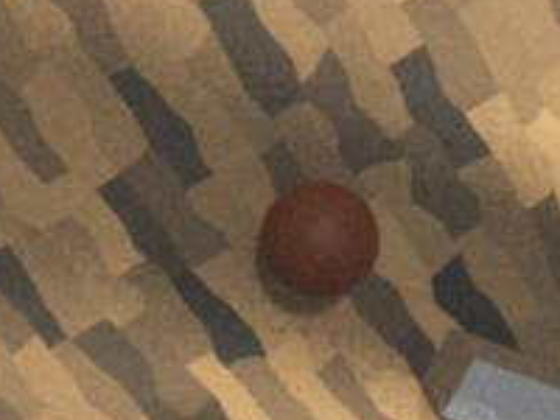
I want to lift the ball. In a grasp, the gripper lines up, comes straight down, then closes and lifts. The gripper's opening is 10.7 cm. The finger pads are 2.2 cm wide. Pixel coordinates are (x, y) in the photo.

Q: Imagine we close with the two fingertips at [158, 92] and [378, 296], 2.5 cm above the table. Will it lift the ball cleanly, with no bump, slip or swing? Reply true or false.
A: true
